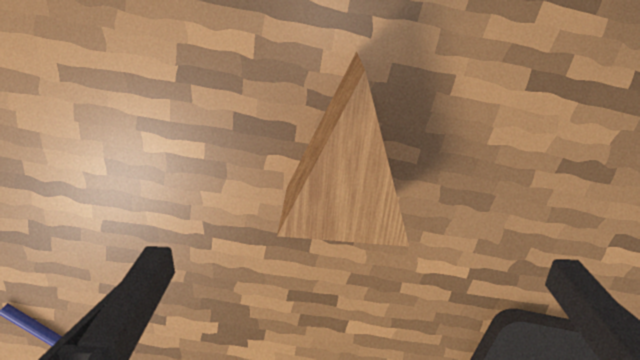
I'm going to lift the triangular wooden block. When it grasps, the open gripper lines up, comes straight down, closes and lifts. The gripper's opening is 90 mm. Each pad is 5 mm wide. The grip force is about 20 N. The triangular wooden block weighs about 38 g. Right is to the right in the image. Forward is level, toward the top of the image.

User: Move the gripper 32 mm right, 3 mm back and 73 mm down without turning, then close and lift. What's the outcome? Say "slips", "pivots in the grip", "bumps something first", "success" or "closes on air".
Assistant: bumps something first

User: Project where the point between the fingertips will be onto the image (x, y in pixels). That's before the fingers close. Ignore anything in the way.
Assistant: (425, 160)

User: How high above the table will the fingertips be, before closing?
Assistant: 14 mm
